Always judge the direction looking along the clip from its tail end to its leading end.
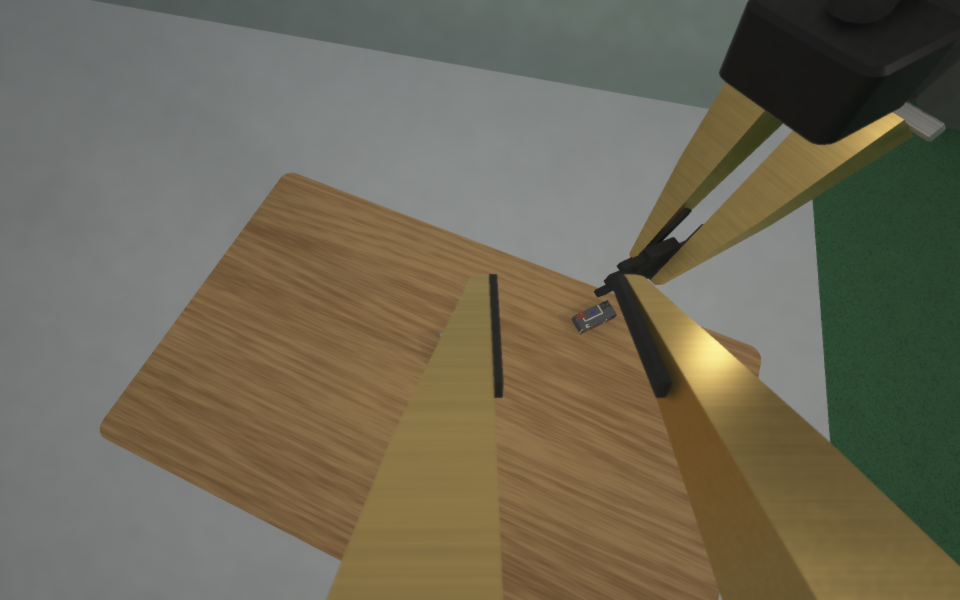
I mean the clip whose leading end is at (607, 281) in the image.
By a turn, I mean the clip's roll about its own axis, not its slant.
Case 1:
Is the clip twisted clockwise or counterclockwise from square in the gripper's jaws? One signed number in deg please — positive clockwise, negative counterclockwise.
-9
